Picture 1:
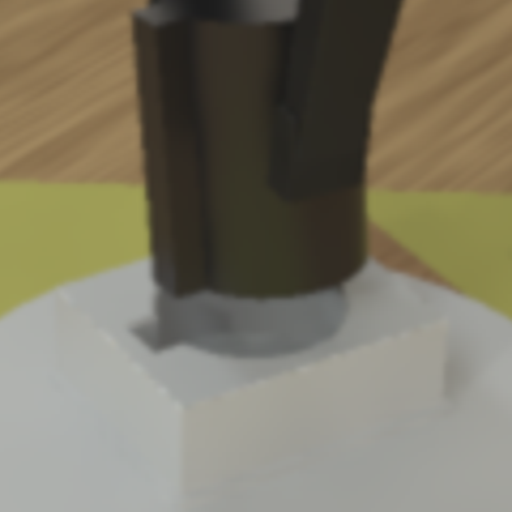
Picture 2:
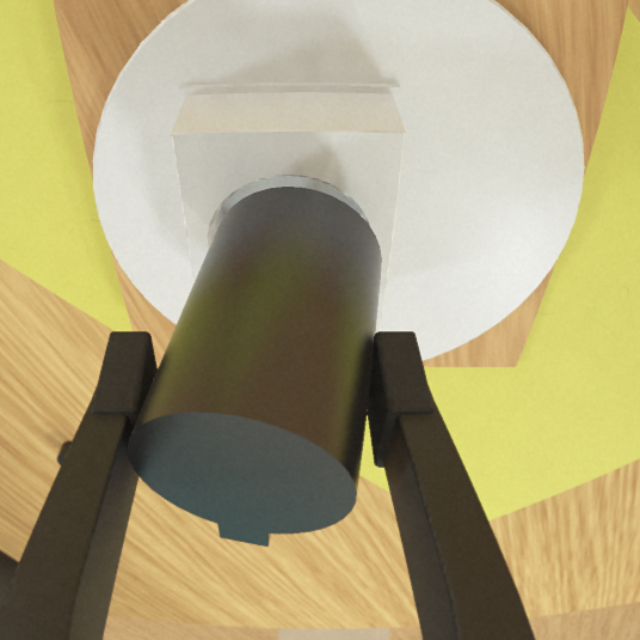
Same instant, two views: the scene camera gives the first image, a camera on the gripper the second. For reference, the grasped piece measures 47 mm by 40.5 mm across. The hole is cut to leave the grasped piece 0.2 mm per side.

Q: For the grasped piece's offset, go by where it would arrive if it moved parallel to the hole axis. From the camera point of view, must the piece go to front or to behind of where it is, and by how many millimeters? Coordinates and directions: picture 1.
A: To front, 0.8 mm
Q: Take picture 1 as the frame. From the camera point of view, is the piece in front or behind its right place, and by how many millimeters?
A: Behind, 0.8 mm
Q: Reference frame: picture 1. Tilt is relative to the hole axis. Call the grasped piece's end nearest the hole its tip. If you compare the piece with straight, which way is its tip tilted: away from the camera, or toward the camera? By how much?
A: Toward the camera, 7 degrees
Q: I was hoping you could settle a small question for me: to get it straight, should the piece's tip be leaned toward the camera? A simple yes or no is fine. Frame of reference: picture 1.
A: No
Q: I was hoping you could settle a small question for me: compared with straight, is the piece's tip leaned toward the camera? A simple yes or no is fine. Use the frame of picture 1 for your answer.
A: Yes
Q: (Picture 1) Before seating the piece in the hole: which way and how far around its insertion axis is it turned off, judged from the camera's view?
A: clockwise 2°
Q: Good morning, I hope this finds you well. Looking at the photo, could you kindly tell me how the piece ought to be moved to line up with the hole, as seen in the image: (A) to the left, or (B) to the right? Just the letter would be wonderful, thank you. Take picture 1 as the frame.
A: A
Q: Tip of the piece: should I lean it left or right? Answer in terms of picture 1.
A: Left.
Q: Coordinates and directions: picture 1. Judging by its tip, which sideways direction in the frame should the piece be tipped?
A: Left
